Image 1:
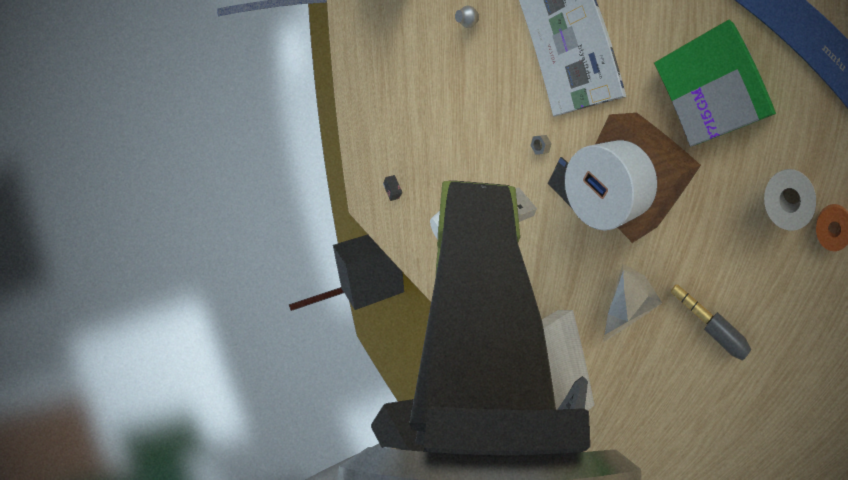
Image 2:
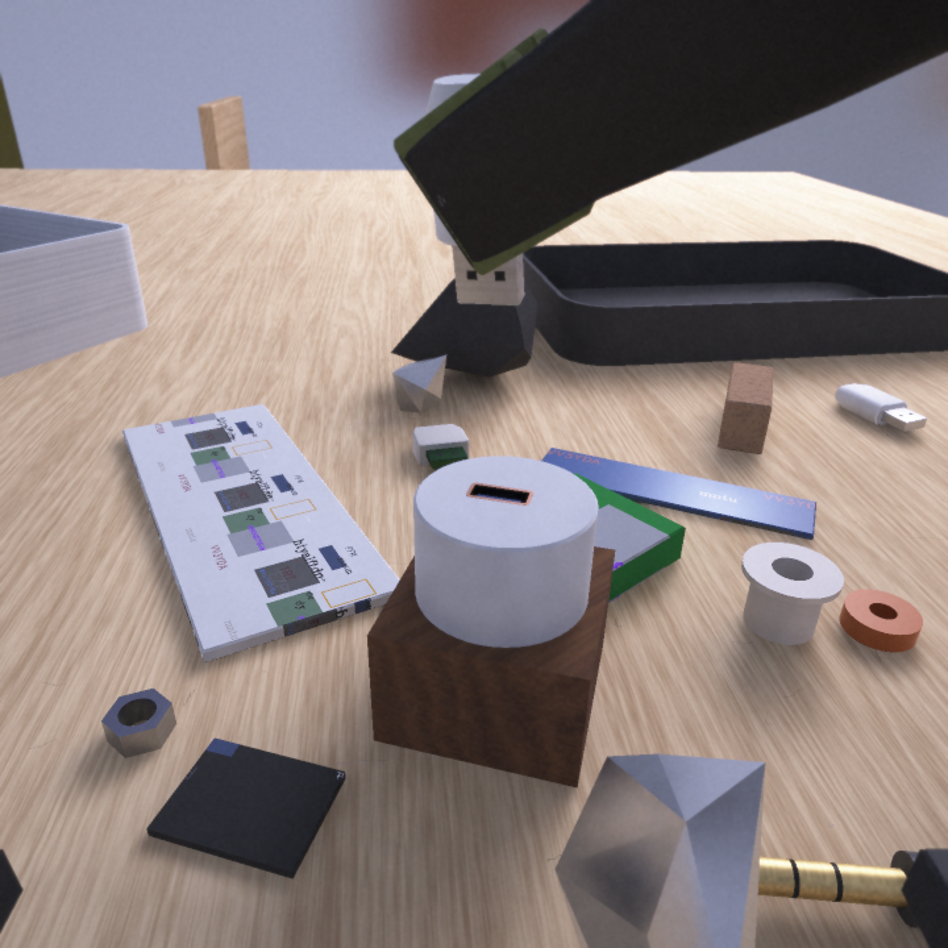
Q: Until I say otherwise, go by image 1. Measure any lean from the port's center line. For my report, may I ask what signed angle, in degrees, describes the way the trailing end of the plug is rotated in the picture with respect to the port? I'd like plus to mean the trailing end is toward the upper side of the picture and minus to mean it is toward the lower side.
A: -2.7°
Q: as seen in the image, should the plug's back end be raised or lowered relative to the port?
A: it should be raised.
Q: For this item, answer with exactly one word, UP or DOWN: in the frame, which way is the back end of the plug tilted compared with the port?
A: DOWN
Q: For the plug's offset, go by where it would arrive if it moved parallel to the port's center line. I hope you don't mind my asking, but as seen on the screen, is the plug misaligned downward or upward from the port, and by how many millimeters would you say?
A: Upward, 2.2 mm
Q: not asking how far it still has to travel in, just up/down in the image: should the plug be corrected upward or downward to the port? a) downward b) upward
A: a
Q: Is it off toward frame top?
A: Yes
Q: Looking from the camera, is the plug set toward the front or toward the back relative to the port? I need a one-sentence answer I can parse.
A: It is set toward the back.
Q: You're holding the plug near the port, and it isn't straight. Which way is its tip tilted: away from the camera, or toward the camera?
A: toward
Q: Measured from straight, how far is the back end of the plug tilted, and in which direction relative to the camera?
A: 9.6°, away from the camera
